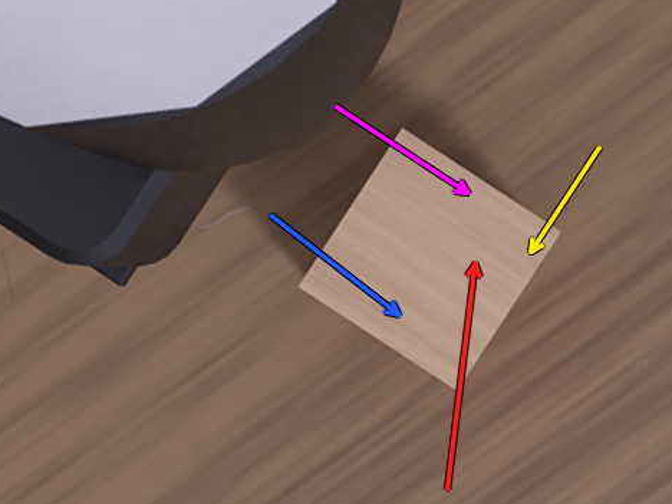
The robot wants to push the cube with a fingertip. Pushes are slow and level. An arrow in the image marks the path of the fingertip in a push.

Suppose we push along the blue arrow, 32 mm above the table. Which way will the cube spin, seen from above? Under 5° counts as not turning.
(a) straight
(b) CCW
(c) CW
b
